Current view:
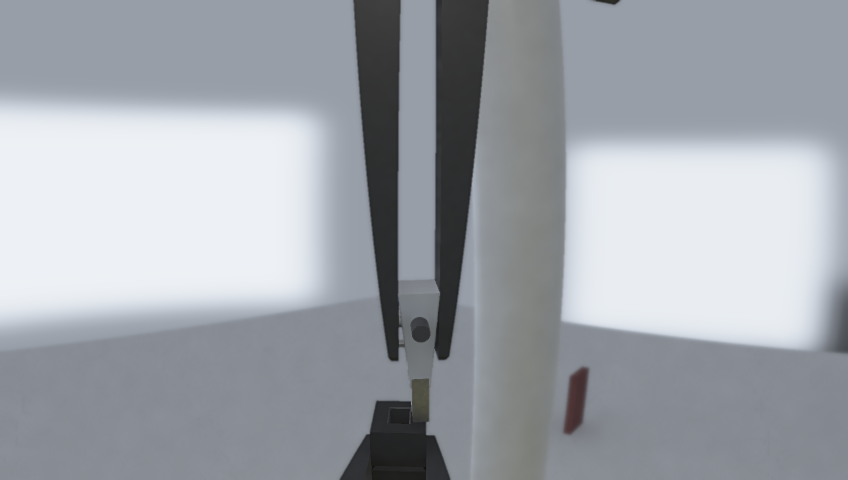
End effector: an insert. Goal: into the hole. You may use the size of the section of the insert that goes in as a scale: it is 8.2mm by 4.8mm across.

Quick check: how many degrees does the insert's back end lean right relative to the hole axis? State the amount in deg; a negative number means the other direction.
-1
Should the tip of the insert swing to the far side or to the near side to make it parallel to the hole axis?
near side
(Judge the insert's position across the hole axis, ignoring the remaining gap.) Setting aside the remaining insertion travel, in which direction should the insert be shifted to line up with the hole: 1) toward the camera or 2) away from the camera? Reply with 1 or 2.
2
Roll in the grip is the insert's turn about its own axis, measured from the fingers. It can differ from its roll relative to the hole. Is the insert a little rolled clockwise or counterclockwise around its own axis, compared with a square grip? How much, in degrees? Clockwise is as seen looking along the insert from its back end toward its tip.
0°
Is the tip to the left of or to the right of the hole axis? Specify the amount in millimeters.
6 mm right
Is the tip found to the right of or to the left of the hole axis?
right
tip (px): [420, 415]
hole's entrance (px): [399, 415]
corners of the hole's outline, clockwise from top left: [390, 407], [409, 407], [409, 423], [388, 422]
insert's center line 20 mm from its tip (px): [418, 353]
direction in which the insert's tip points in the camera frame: [0.02, 0.99, 0.17]
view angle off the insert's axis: 58°
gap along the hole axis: 2 mm
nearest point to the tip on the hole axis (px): [399, 410]
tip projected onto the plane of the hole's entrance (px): [420, 419]
